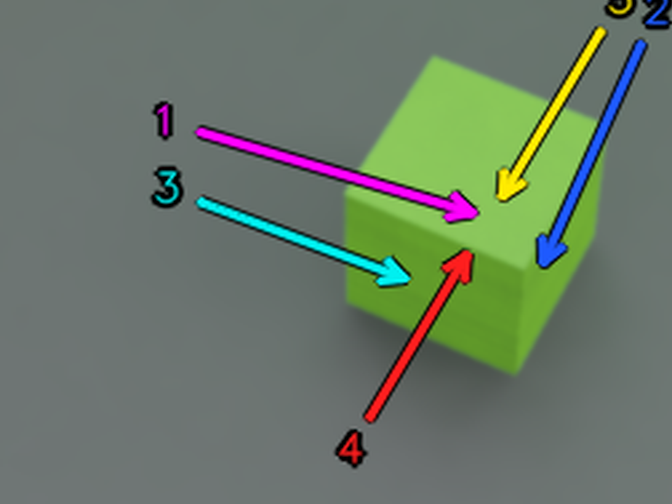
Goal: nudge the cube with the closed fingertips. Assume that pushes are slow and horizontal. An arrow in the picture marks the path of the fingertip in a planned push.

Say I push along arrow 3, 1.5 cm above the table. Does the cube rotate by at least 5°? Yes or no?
Yes

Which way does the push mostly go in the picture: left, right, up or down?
right

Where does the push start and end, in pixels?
From (201, 202) to (404, 278)
